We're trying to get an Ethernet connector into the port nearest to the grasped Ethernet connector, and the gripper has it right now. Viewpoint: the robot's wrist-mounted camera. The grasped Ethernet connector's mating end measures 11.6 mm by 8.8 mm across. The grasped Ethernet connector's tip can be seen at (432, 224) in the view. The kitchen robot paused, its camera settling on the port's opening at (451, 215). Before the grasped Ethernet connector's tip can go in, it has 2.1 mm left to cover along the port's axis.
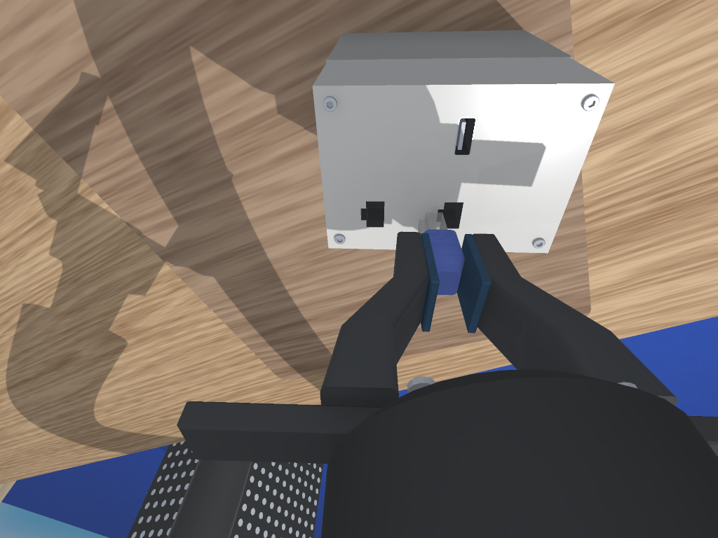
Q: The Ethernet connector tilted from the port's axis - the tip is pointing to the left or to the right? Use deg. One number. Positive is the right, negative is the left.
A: -3
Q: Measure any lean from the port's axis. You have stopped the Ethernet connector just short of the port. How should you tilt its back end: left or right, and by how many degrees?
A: Left, 3°
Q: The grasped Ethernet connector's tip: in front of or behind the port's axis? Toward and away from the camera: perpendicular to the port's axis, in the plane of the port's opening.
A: Behind
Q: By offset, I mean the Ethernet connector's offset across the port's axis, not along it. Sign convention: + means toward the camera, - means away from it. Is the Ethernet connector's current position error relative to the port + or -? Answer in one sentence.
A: The error is -.
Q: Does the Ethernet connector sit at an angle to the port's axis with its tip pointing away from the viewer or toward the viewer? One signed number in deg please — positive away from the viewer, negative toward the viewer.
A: +1
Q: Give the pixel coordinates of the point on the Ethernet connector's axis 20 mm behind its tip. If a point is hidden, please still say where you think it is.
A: (439, 253)
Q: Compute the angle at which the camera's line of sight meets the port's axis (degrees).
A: 33°
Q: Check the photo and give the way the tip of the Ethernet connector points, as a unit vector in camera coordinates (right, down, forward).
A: [0.02, -0.62, 0.78]
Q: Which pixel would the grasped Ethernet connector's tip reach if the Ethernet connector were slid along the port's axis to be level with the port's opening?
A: (431, 221)
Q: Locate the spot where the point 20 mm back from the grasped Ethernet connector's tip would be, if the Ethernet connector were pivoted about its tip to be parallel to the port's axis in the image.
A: (436, 255)
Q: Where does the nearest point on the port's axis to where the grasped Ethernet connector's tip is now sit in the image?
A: (452, 218)
